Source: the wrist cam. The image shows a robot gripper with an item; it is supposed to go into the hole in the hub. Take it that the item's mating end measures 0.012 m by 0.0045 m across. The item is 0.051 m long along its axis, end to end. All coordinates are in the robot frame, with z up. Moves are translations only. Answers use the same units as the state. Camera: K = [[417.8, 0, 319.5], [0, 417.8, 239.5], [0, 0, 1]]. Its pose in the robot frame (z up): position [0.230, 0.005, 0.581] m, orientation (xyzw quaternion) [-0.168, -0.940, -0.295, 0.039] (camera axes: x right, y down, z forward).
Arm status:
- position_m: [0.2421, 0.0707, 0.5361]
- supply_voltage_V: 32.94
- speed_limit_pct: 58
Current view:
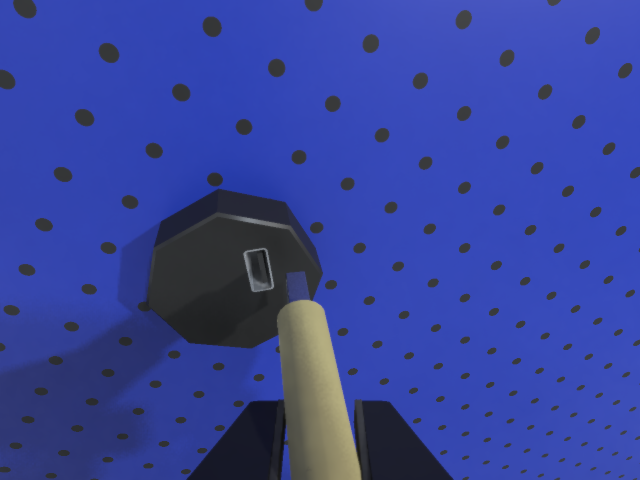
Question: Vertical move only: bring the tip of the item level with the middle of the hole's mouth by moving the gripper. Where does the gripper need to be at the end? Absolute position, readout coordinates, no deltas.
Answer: [0.2421, 0.0707, 0.5259]
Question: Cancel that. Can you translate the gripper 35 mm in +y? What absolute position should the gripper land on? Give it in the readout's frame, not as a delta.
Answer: [0.2421, 0.1057, 0.5361]
